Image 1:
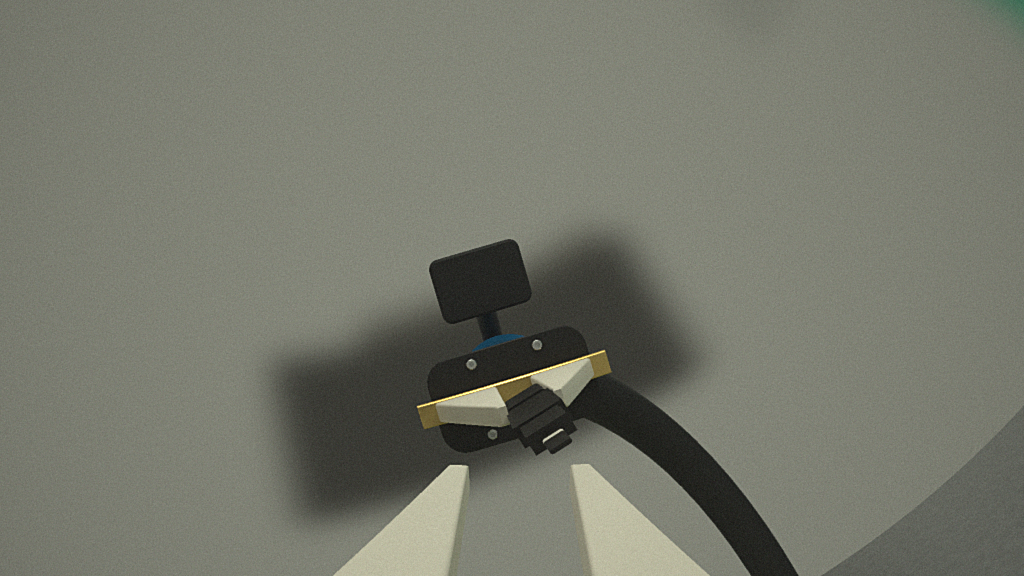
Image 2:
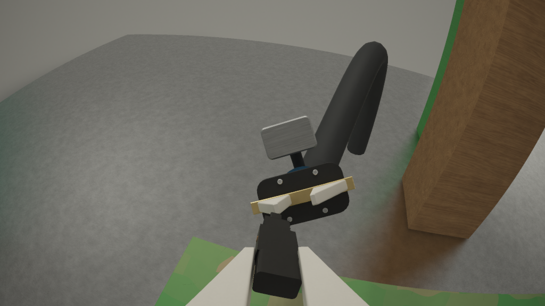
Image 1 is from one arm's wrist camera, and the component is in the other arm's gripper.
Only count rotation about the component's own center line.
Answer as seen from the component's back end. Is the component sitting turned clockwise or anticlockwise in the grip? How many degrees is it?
15° clockwise
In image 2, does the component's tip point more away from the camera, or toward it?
away
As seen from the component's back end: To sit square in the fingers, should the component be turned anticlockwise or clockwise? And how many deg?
15° anticlockwise
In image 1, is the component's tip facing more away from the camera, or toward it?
toward
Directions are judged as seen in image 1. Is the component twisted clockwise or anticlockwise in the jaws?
anticlockwise
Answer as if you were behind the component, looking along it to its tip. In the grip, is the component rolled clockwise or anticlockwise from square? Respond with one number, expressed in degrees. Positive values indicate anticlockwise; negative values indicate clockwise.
-15
